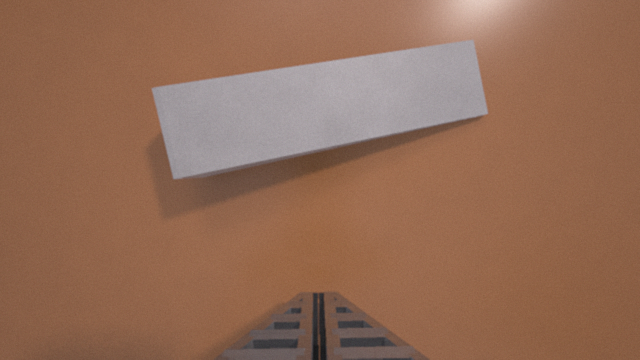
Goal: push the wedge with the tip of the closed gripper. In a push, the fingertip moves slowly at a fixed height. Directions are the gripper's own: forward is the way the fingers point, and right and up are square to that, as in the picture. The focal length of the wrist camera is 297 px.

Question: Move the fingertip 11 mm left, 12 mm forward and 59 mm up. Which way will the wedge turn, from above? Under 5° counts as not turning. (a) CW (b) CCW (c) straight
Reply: a

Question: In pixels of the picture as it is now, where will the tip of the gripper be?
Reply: (286, 132)

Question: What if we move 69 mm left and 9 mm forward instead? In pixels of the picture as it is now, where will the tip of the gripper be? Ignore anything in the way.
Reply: (141, 289)
